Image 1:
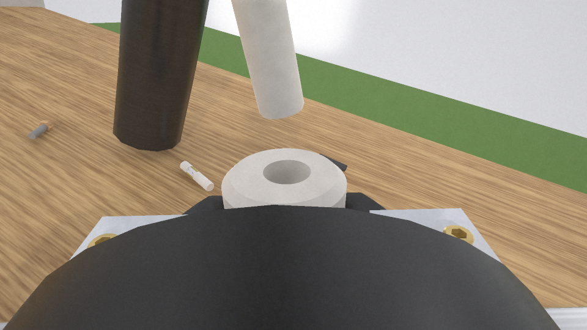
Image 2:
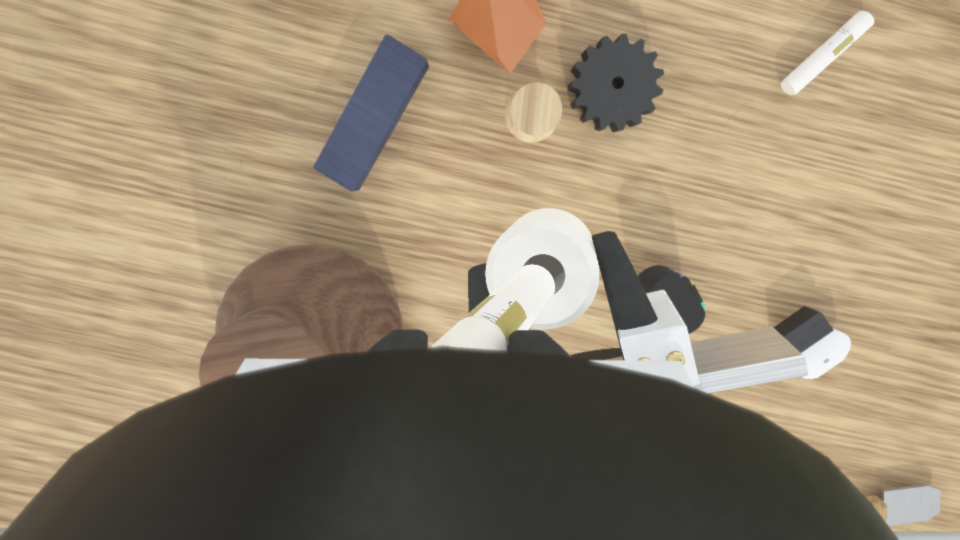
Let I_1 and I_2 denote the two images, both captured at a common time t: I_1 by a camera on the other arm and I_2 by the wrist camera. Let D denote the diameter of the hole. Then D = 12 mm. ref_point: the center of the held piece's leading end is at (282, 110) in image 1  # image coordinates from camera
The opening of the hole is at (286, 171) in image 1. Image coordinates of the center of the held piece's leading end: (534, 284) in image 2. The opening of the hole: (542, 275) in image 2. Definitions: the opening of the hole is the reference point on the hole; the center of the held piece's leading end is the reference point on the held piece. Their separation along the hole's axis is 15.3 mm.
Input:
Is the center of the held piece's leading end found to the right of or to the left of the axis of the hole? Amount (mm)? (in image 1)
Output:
0.7 mm left
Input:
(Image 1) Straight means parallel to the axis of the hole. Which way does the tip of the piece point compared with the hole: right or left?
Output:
Right
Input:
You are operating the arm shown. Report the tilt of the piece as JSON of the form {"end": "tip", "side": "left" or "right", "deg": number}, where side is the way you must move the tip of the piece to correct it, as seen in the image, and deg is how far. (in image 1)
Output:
{"end": "tip", "side": "left", "deg": 9.7}
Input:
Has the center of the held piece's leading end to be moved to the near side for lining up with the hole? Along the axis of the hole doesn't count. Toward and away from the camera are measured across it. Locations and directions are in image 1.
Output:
Yes
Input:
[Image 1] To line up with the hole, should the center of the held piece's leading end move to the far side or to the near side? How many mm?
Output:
1.4 mm to the near side
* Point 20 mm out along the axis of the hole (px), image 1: (284, 92)
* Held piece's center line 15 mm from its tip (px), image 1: (267, 42)
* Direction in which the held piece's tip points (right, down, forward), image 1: [0.18, 0.86, 0.48]
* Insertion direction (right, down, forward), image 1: [0.01, 0.87, 0.49]
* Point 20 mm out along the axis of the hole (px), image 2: (537, 294)
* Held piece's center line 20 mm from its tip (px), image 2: (510, 310)
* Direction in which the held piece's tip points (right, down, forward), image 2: [0.34, -0.24, 0.91]
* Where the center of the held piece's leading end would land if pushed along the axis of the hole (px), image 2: (539, 271)
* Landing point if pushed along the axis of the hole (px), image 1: (284, 168)
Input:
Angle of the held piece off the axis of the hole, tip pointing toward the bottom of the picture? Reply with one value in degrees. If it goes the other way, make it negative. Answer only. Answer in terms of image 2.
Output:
-2.7
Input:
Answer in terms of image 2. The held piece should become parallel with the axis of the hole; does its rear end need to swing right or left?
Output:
Right
